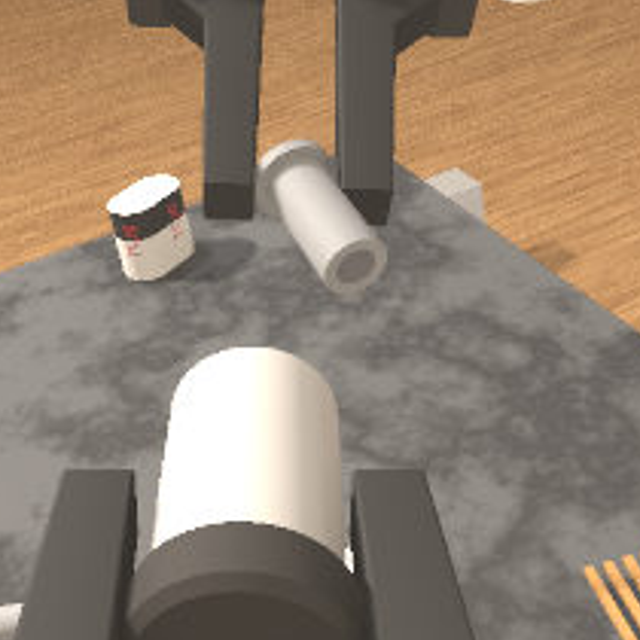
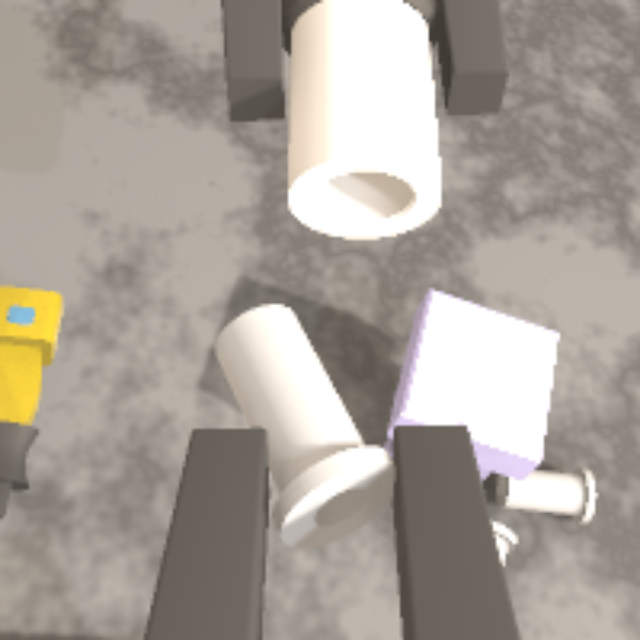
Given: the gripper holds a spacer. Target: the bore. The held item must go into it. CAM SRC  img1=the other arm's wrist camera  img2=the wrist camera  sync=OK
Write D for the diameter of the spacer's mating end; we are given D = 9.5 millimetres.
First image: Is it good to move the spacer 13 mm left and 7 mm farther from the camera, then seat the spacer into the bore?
Not yet. Swing the spacer's back end 24.0° right and 11.5° farther from the camera, pivoting on its tip. Then make that move, and slide it straight in.
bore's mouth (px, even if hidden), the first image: (254, 415)
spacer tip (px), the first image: (356, 267)
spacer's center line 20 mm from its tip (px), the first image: (294, 182)
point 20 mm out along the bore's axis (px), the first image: (259, 316)
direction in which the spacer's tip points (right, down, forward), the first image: [0.38, 0.51, -0.78]
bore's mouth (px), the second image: (365, 199)
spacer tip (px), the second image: (255, 335)
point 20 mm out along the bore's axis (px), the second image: (369, 346)
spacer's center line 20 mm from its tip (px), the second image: (333, 490)
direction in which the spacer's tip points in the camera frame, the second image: [-0.44, -0.60, 0.67]
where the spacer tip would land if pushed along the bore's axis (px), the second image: (262, 168)
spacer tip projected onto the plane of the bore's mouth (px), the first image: (366, 369)

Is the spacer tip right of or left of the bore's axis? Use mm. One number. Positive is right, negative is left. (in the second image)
-13

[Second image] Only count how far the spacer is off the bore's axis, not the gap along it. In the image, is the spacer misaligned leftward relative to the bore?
Yes
